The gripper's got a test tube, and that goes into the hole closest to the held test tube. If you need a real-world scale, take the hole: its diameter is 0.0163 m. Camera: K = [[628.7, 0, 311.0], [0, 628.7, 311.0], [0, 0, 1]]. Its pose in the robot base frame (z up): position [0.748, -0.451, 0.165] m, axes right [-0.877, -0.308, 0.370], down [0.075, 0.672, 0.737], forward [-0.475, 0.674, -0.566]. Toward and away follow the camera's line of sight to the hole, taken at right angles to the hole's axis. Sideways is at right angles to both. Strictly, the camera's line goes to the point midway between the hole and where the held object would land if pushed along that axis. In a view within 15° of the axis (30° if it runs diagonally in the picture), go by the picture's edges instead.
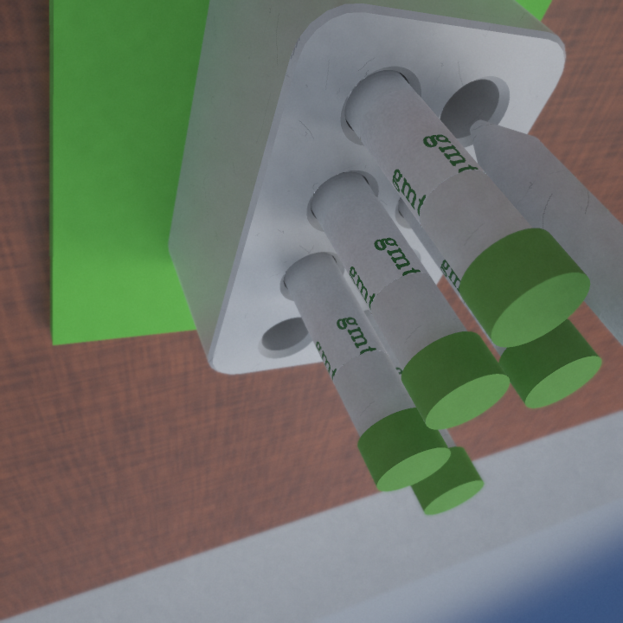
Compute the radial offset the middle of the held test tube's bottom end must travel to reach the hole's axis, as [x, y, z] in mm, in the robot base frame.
[0.4, -1.7, 0.0]

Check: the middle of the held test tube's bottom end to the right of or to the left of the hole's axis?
left

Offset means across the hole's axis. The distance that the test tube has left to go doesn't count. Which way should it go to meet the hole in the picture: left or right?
Right

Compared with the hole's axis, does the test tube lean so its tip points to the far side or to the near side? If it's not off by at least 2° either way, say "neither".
near side

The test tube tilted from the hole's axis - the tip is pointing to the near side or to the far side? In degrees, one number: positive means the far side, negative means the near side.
-6

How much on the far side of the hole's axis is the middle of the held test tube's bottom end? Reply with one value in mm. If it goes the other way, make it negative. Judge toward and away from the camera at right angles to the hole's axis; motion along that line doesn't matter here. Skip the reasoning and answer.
+1.2

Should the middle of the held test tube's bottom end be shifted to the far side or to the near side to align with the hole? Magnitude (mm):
1.2 mm to the near side

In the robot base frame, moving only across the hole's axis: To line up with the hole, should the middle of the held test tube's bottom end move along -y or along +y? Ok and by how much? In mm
1.7 mm -y

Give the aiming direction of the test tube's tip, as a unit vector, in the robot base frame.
[0.10, -0.05, -0.99]

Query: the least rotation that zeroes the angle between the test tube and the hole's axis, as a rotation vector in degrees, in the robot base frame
[3, 6, 0]

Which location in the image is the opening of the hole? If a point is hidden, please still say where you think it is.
[473, 114]

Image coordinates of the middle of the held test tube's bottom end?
[476, 126]

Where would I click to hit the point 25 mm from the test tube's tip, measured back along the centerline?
[540, 195]

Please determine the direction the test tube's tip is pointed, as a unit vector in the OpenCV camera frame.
[-0.44, -0.76, 0.48]

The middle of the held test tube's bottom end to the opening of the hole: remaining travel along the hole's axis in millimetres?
2.6 mm

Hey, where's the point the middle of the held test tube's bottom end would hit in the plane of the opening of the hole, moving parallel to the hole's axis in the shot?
[471, 120]

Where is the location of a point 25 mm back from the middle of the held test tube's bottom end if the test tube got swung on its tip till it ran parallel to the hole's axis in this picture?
[535, 191]
